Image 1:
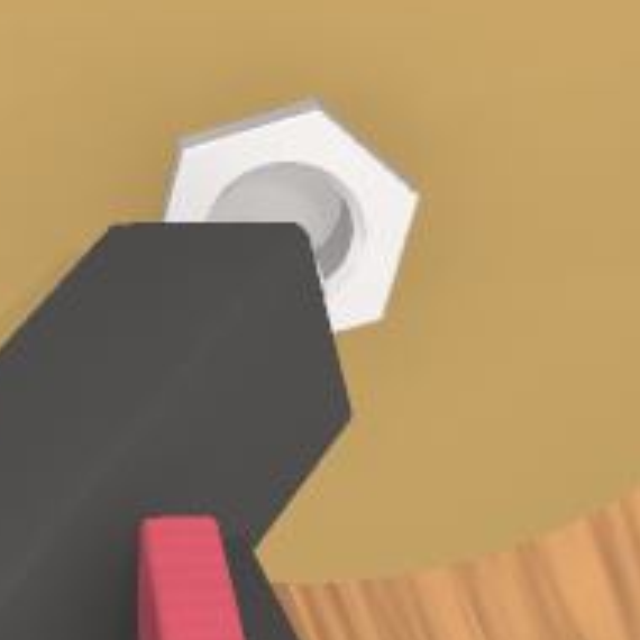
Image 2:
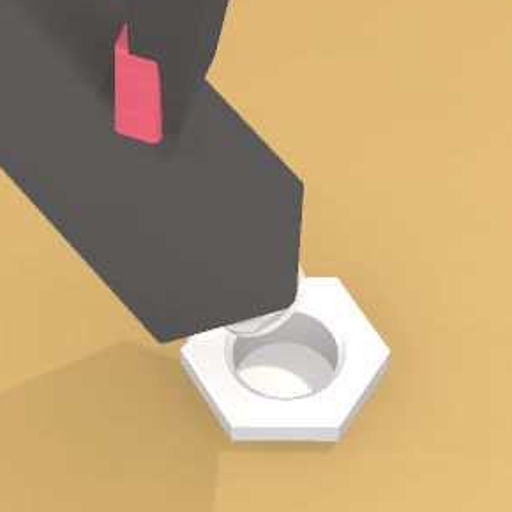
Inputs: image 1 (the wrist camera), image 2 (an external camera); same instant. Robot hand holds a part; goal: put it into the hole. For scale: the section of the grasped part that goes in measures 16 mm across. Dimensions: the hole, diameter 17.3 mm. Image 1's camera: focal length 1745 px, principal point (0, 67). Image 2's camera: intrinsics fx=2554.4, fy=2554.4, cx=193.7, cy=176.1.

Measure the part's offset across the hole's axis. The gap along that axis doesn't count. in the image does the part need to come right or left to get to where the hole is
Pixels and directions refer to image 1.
right

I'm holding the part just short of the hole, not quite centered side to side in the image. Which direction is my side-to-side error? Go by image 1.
Leftward.

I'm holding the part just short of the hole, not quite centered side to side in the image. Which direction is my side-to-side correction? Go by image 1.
Rightward.

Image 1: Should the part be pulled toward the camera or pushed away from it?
pushed

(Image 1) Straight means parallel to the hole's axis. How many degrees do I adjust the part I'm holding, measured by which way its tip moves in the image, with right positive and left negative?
-30°
